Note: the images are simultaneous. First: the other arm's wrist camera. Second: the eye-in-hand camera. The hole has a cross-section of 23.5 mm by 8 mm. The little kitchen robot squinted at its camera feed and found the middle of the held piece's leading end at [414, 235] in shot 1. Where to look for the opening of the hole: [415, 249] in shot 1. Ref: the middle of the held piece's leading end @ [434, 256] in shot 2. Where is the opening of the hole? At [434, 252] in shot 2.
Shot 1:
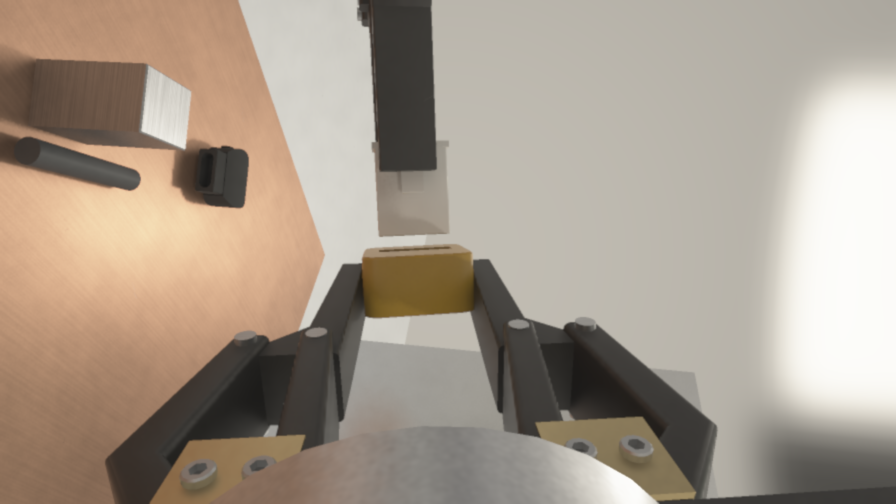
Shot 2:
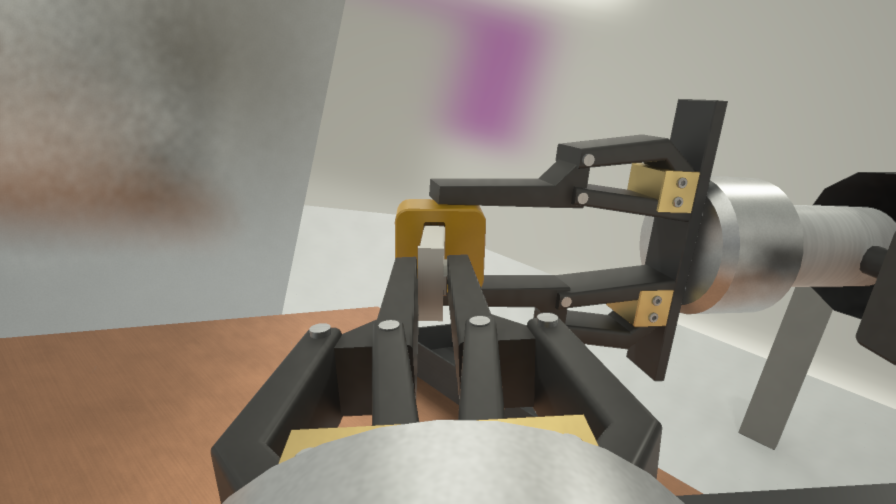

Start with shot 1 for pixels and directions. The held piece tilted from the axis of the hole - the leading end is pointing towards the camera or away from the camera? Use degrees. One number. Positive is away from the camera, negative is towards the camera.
-3
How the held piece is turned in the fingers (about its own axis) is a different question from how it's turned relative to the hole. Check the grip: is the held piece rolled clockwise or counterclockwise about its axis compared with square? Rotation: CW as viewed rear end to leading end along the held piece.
Clockwise
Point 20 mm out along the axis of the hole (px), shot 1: [412, 187]
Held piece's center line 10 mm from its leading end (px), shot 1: [412, 204]
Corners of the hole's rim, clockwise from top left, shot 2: [423, 221], [445, 221], [444, 281], [423, 281]
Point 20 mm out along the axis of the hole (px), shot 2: [435, 269]
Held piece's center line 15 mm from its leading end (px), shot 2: [432, 269]
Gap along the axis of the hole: 4.6 mm
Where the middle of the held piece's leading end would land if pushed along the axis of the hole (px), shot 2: [434, 252]
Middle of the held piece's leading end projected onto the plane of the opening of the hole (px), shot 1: [414, 249]
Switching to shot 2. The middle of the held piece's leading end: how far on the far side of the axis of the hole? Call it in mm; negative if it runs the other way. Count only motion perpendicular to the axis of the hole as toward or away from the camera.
+0.1
